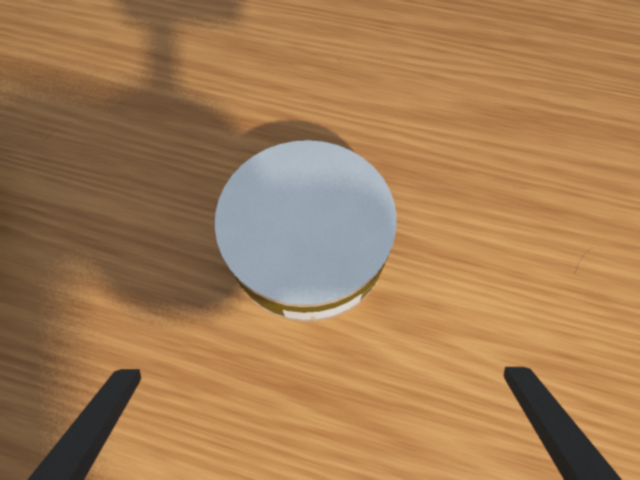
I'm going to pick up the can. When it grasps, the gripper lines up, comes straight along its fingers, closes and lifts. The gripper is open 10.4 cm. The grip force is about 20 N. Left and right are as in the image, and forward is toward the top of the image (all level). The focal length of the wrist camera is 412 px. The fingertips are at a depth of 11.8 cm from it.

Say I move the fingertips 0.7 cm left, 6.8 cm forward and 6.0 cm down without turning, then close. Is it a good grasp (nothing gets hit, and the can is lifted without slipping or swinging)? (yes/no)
yes
